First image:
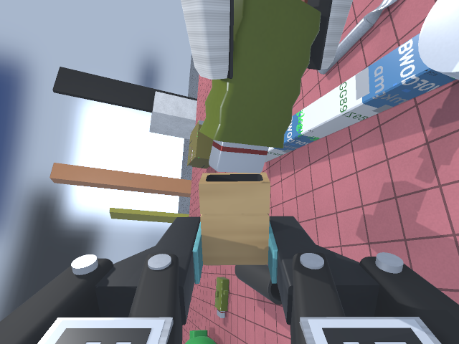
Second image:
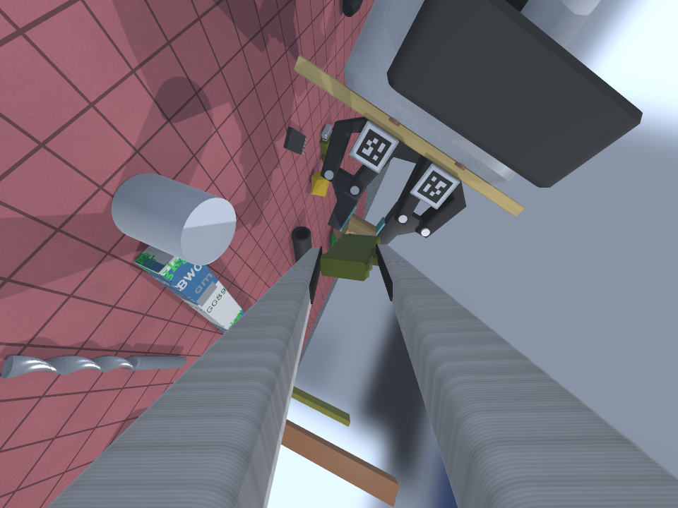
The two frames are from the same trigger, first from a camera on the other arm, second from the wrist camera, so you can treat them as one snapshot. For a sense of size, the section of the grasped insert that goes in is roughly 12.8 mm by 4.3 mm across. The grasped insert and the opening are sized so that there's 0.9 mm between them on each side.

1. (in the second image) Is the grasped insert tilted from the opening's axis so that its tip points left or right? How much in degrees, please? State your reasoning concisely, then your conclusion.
Tip at (363, 238)
30 mm back along its center line: (346, 263)
If it were straight, that would be at (362, 273)
The difference has a component of 16.2 px left
At about 2.53 px/mm, that's 16.2 / 2.53 = 6.4 mm
Its rear end leans asin(6.4 / 30) = 12° that way, so its tip points right
Answer: Right, 12°

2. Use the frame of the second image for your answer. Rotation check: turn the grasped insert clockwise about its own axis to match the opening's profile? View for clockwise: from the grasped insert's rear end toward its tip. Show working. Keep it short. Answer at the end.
Across its tip, its midline runs from (351, 237) to (375, 239)
Matched to the opening, that would run from (353, 231) to (373, 245)
So it's rolled about 33° counterclockwise
Answer: Yes

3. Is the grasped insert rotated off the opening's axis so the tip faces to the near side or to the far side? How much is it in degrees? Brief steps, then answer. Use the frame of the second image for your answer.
Tip at (363, 238)
30 mm back along its center line: (346, 263)
If it were straight, that would be at (362, 273)
The difference has a component of 7.8 px to the near side
At about 2.07 px/mm, that's 7.8 / 2.07 = 3.8 mm
Its rear end leans asin(3.8 / 30) = 7° that way, so its tip points to the far side
Answer: Far side, 7°

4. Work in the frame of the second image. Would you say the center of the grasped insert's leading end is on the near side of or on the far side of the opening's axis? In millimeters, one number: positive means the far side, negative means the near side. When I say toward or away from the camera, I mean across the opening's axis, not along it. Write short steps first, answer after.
The second image: tip at (363, 238), opening at (358, 243)
The first image: tip at (235, 169), opening at (234, 177)
Let g be the gap along the axis, d the offset away from the second image's camera, and s the offset to the right in the second image
s ≈ 2.6 mm
In the second image it looks -2.9 mm out along the axis: 0.49 g + 0.87 d - 0.02 s = -2.9
In the first image it looks 1.9 mm out along the axis: 0.95 g + 0.27 d - 0.15 s = 1.9
Solving: g = 4.0 mm, d = -5.5 mm
Answer: -5.5
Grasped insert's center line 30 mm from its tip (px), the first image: (271, 29)
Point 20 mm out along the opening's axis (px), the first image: (233, 97)
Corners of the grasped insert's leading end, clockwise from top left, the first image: (208, 165), (251, 167), (260, 173), (217, 171)
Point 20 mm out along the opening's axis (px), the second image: (356, 264)
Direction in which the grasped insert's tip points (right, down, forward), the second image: [0.31, -0.39, 0.87]
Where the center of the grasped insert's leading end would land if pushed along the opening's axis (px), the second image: (363, 234)
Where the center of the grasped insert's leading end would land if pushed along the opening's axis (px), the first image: (235, 185)

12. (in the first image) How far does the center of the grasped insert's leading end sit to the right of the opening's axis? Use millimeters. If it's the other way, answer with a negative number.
+0.4

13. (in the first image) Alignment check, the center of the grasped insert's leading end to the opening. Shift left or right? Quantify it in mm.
Left, 0.4 mm
